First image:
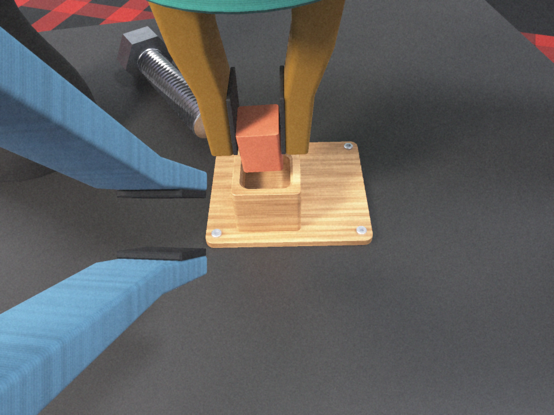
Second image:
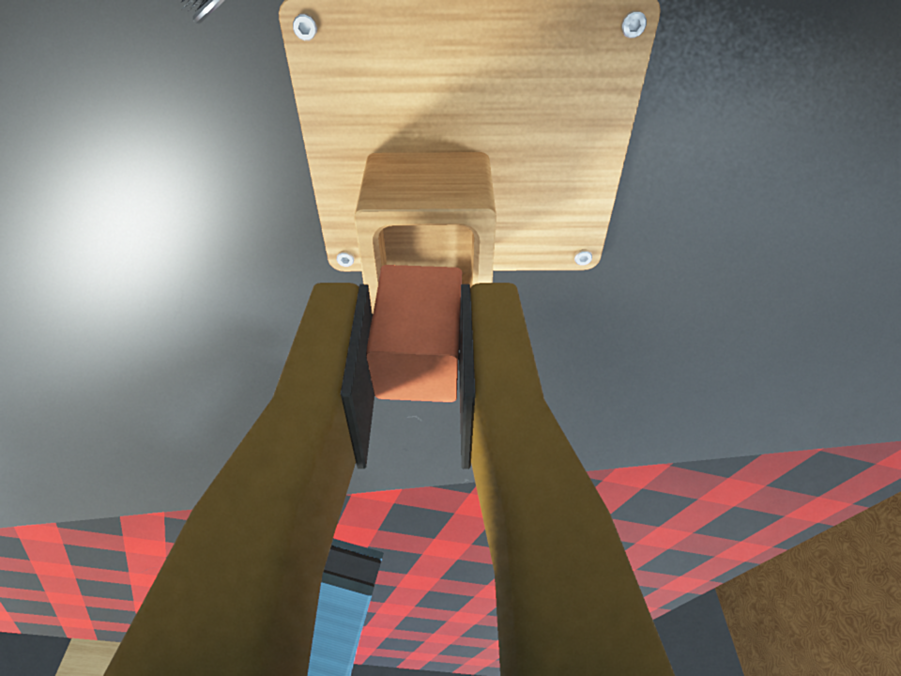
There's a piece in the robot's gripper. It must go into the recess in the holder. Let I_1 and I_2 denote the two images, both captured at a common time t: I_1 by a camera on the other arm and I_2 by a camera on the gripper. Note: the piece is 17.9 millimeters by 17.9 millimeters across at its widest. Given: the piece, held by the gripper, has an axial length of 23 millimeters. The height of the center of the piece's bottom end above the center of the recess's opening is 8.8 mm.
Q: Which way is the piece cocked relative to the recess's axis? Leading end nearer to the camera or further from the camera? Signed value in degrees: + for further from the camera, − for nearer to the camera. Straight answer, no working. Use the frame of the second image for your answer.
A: -8

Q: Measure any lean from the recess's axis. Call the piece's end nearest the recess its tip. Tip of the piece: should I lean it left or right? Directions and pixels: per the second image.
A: Left.

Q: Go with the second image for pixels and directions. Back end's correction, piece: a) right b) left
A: a
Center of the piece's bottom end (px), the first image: (263, 156)
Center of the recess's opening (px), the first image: (266, 169)
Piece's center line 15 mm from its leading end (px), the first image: (259, 134)
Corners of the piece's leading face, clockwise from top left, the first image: (245, 143), (283, 140), (283, 170), (243, 173)
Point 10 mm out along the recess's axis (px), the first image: (265, 153)
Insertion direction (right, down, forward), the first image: [0.03, 0.66, 0.75]
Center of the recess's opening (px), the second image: (427, 267)
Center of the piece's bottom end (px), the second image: (422, 292)
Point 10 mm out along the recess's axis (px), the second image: (426, 294)
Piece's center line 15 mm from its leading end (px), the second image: (417, 345)
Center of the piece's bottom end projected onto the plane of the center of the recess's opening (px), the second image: (423, 268)
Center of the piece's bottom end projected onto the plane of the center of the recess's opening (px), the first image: (264, 170)
